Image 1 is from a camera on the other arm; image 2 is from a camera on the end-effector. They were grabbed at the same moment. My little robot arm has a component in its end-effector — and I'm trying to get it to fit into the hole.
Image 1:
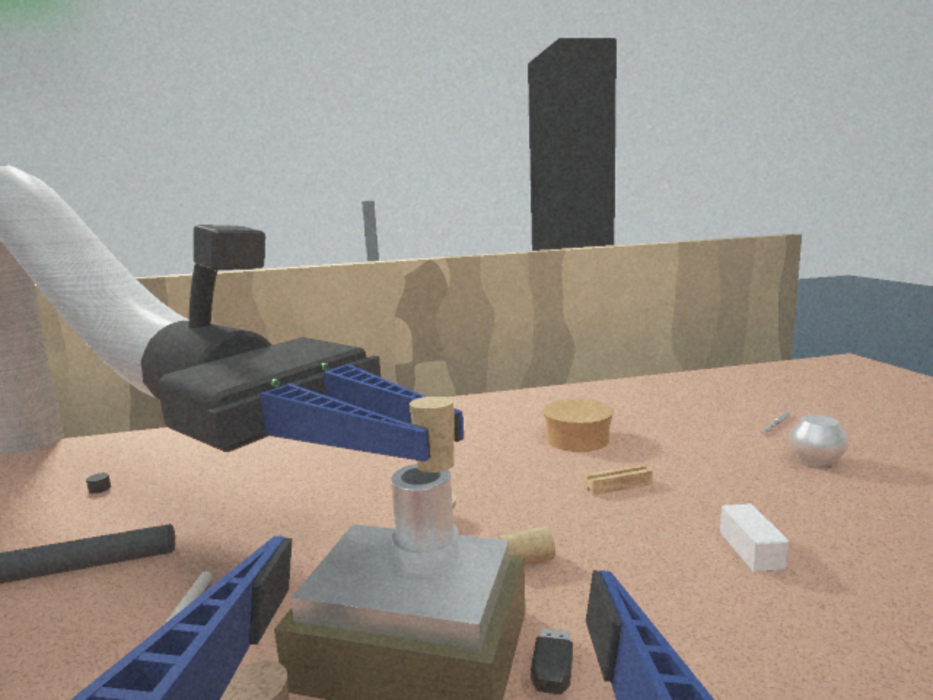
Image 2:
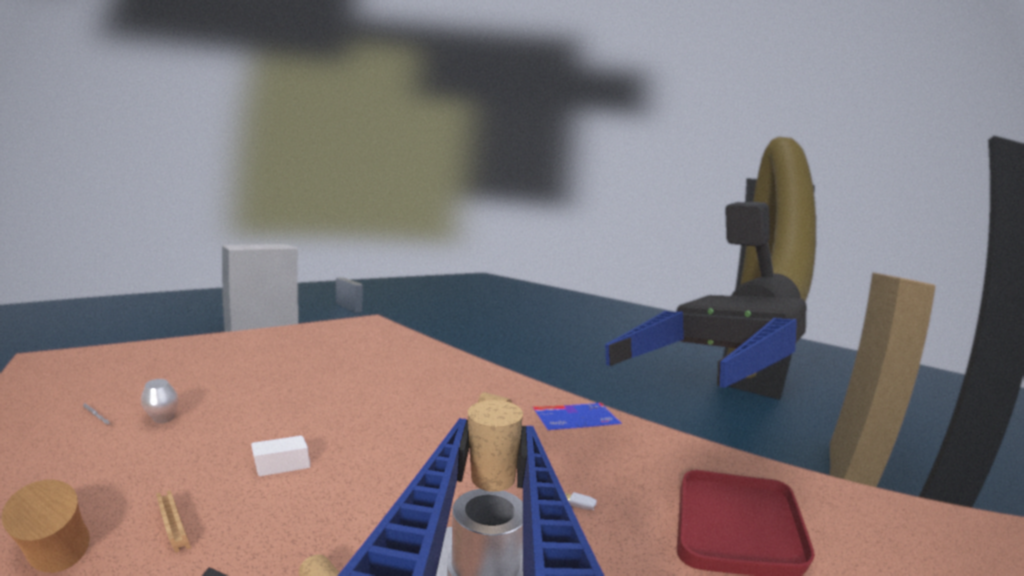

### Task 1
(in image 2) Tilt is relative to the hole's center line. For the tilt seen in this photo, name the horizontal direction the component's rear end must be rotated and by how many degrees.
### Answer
Right, 2°
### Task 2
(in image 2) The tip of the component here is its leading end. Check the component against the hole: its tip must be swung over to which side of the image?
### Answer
Left
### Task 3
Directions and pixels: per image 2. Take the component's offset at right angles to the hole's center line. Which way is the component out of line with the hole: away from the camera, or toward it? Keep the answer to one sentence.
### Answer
It is out of line away from the camera.
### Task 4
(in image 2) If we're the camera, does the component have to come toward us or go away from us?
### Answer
toward us
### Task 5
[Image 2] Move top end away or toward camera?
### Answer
away
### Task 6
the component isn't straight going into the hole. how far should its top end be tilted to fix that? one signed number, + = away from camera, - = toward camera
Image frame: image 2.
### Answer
+2°
